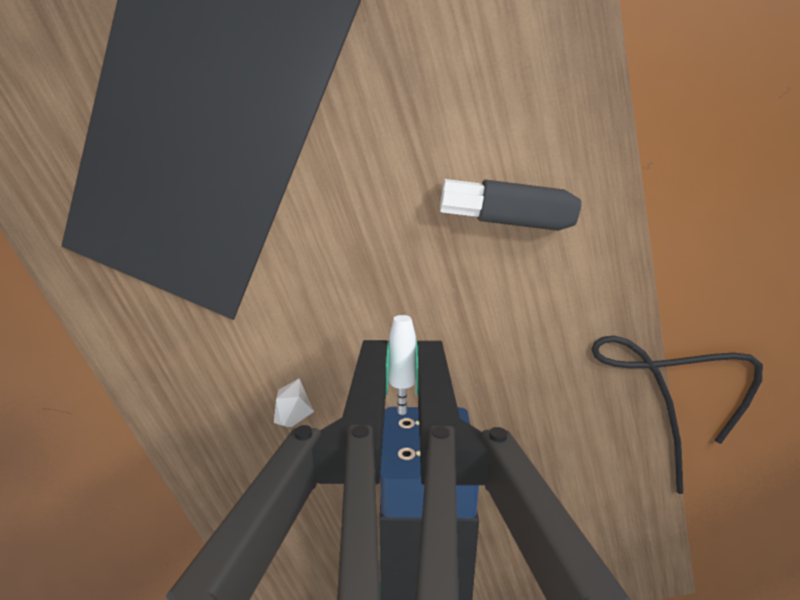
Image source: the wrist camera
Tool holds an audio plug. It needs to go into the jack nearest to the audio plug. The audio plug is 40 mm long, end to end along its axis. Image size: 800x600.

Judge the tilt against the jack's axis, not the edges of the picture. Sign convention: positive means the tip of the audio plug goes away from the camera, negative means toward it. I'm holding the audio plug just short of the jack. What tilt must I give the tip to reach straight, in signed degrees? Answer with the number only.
2
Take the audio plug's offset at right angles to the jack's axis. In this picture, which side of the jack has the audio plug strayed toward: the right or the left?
It has strayed toward the left.
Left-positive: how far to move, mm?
-2 mm
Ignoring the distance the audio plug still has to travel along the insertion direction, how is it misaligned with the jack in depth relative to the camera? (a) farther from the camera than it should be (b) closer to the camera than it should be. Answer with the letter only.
b
